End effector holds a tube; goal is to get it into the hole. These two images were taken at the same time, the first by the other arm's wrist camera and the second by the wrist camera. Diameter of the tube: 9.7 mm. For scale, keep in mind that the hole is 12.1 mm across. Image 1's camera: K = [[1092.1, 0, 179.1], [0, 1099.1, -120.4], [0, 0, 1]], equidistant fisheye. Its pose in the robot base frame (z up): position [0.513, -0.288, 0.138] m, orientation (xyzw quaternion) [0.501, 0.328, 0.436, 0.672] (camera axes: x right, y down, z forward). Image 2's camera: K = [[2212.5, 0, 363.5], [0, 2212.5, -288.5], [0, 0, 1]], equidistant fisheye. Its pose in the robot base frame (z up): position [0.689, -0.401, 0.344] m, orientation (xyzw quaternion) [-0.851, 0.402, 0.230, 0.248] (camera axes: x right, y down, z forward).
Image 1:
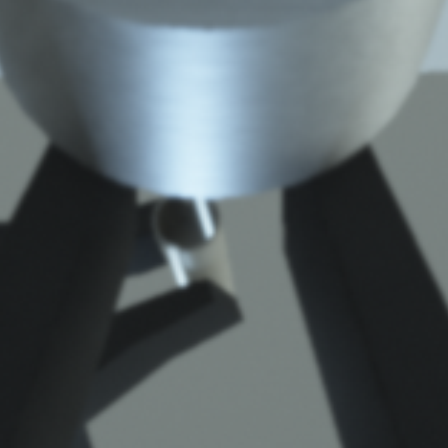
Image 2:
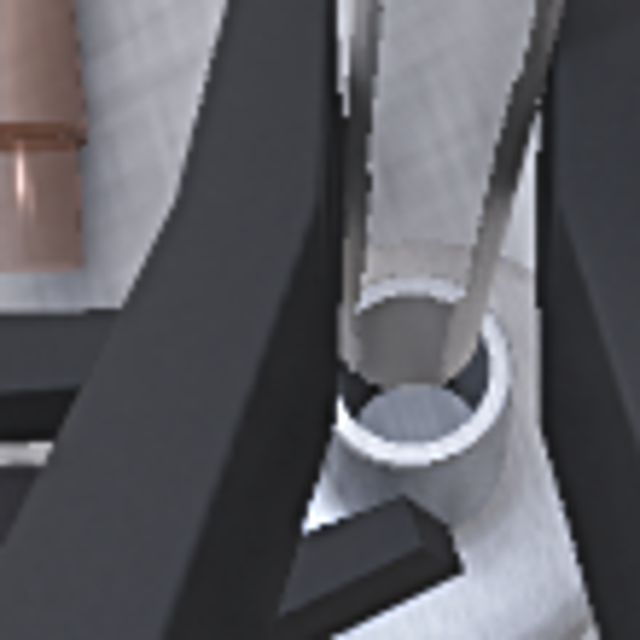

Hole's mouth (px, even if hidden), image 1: (210, 136)
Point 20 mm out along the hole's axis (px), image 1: (210, 195)
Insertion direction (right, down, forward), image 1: [-0.02, -0.60, -0.80]
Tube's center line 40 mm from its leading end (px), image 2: (451, 38)
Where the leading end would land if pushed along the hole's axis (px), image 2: (413, 413)
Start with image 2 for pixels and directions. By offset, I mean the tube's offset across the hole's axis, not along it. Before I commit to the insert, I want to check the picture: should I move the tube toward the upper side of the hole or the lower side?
Move it toward the upper side in the picture.
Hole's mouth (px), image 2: (411, 368)
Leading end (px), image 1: (185, 219)
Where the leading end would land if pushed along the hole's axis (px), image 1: (181, 144)
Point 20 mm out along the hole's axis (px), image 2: (406, 298)
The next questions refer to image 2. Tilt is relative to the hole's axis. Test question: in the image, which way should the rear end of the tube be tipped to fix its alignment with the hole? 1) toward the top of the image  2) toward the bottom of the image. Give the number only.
2
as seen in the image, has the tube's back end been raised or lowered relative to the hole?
it's been raised.
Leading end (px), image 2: (406, 320)
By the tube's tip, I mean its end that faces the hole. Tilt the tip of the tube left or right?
Right
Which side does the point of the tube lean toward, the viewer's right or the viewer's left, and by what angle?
The viewer's left, 4°
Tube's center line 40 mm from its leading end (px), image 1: (202, 273)
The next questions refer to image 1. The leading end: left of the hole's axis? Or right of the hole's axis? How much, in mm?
Left, 3.5 mm
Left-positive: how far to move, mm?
-3.5 mm
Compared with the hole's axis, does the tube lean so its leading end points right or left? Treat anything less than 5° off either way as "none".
none
